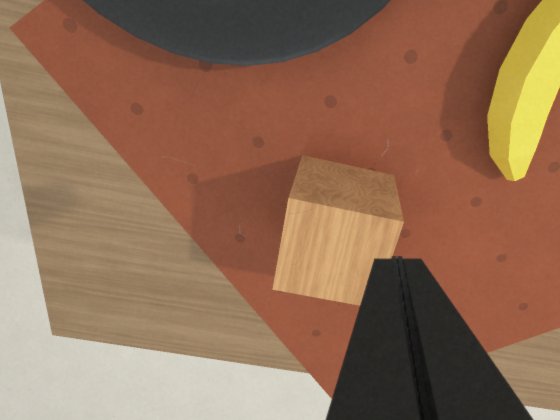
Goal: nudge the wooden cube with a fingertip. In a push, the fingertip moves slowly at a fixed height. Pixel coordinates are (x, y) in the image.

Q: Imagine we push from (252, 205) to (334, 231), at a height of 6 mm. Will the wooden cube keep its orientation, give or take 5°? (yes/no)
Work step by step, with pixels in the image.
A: In the image, it goes mostly right.
The center of mass is at (337, 228). Projected to the push's height, it's at (338, 209).
The push's line passes below the center of mass.
Pushing right, below the center of mass, turns it counterclockwise.
Answer: no
